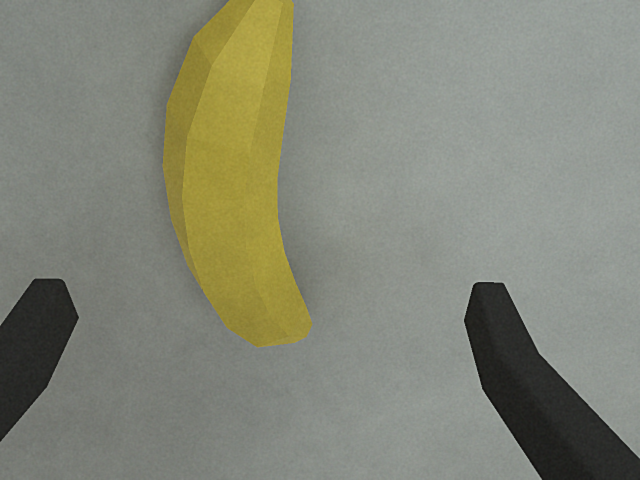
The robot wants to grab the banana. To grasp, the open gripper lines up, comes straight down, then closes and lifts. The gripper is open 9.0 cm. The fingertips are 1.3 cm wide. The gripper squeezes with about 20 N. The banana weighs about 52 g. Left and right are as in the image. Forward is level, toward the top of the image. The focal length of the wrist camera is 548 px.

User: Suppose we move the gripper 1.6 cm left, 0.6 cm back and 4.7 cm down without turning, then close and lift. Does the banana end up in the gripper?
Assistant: Yes.

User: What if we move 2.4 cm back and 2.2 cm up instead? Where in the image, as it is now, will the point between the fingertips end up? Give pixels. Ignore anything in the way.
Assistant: (269, 447)

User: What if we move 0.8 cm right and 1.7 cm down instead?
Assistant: (305, 253)

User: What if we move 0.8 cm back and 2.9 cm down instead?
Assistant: (279, 245)

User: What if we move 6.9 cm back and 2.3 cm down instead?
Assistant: (287, 393)
